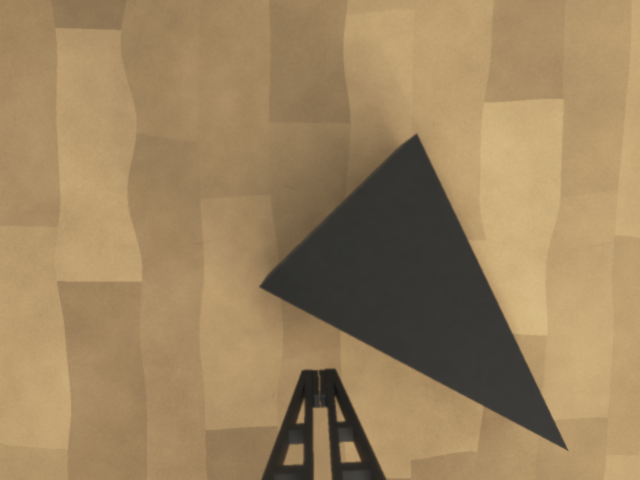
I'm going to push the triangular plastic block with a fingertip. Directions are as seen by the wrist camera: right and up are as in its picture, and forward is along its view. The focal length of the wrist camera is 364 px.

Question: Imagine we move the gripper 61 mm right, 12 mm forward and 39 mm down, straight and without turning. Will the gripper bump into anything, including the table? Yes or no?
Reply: No

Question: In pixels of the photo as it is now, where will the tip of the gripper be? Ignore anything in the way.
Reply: [468, 458]

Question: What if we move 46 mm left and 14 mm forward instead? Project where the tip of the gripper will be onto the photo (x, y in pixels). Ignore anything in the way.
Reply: [207, 362]

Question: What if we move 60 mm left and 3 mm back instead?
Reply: [155, 377]

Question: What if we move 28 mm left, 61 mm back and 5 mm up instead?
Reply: [178, 463]

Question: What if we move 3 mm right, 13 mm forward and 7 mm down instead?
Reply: [326, 380]
